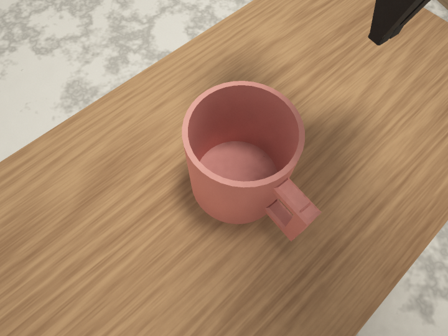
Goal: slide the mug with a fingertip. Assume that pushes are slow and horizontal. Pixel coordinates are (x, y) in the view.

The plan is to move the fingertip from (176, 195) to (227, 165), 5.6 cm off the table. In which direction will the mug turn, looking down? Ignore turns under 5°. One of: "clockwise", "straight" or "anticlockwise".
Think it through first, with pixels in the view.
In the view, it goes mostly right.
The center of mass is at (244, 167). Projected to the push's height, it's at (247, 153).
The push's line passes through the center of mass.
Pushing right, through the center of mass, slides it with almost no turn.
Answer: straight
